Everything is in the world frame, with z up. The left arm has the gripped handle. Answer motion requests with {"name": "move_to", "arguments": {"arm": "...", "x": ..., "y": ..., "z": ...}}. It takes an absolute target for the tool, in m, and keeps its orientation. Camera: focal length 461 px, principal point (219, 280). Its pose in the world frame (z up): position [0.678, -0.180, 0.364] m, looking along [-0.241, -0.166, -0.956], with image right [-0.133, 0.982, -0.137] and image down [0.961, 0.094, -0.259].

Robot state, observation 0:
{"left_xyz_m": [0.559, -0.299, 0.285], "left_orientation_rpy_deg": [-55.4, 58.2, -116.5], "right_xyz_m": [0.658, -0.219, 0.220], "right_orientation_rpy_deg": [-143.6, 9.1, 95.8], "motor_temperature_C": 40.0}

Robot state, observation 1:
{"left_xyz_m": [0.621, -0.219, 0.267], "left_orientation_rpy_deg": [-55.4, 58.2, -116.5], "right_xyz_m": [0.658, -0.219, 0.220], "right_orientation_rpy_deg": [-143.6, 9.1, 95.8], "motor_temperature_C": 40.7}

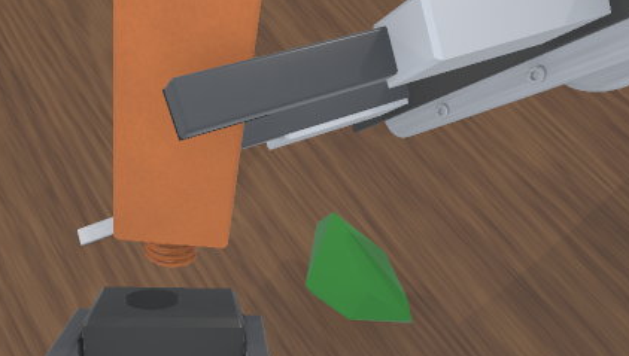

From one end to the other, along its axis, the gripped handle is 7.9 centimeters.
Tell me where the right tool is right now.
[0.658, -0.219, 0.220]

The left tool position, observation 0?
[0.559, -0.299, 0.285]
